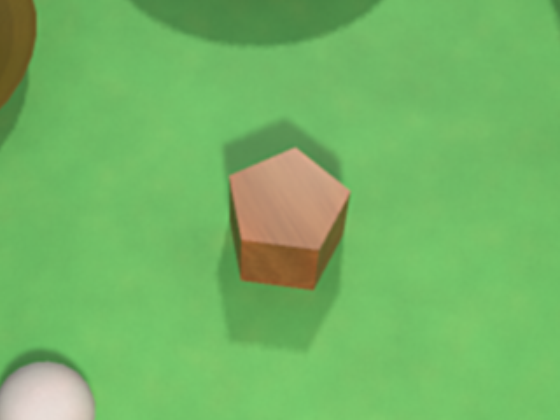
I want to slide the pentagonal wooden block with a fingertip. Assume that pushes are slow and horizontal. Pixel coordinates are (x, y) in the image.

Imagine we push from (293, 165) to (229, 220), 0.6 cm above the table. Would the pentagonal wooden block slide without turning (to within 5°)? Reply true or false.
false
